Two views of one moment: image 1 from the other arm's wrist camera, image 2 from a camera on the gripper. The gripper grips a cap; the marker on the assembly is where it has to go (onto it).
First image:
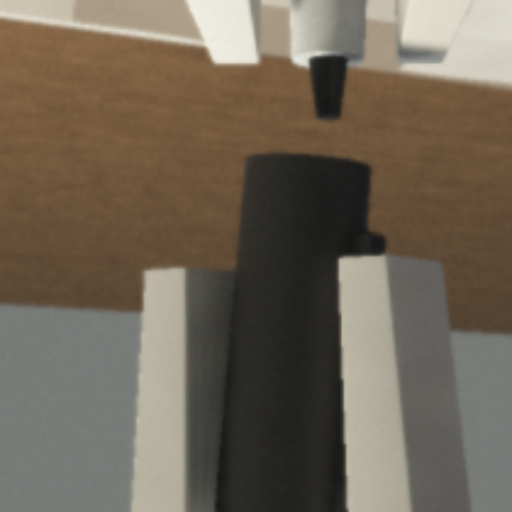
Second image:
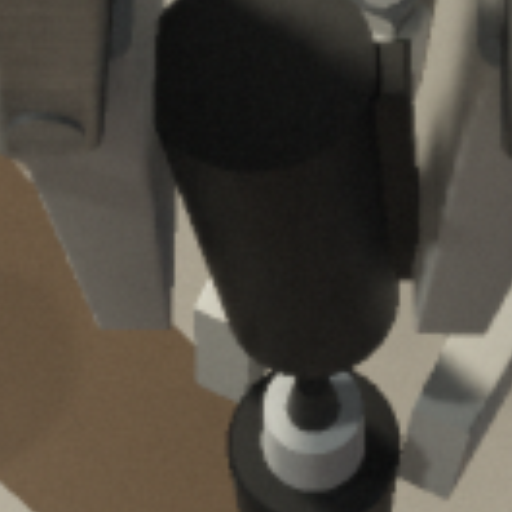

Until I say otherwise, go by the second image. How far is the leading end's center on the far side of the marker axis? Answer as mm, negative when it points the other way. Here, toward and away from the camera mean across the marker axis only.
5.9

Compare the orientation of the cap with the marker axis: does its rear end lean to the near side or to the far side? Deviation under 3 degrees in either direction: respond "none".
none
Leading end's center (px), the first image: [308, 161]
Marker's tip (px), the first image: [328, 118]
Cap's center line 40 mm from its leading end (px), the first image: [283, 493]
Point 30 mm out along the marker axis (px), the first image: [328, 350]
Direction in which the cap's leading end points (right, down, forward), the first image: [0.07, -0.98, 0.20]
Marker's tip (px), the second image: [312, 380]
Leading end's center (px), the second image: [311, 296]
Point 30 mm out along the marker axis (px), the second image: [309, 256]
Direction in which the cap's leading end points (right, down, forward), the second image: [0.08, 0.33, 0.94]
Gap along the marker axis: 6.6 mm
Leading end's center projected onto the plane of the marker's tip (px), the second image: [312, 322]
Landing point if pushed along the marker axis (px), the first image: [308, 110]

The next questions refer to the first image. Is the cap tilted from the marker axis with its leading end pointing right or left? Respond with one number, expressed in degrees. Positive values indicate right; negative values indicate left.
4

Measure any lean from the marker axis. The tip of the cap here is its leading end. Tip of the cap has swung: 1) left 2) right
2

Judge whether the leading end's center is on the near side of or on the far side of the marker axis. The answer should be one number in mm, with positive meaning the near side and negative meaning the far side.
5.3
